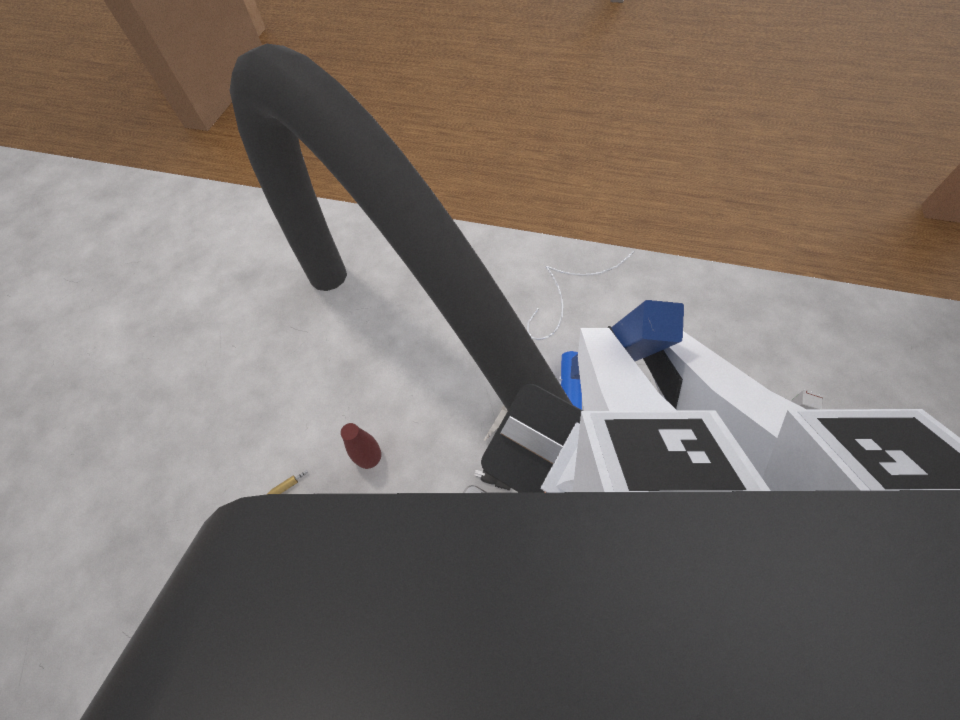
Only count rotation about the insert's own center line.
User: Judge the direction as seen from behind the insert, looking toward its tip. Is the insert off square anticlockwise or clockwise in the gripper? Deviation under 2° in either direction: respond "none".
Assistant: clockwise
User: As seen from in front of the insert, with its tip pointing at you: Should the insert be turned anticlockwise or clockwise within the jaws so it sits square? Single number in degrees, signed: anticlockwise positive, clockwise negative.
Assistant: -6.0
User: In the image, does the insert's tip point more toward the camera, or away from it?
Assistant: away
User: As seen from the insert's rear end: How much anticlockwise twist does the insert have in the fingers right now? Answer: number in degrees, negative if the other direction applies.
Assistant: -6.0
